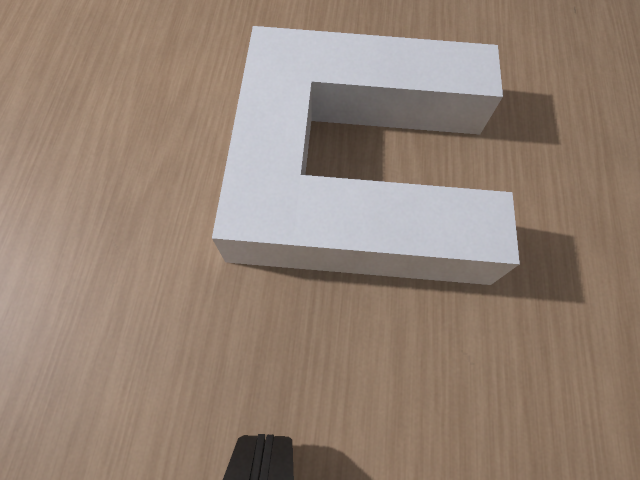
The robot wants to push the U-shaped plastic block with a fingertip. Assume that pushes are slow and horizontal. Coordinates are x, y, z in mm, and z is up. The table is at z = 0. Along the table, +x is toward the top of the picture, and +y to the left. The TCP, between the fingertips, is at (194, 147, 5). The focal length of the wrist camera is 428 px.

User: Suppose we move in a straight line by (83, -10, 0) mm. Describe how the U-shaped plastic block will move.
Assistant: It slides, and turns clockwise by about 15° (seen from above).
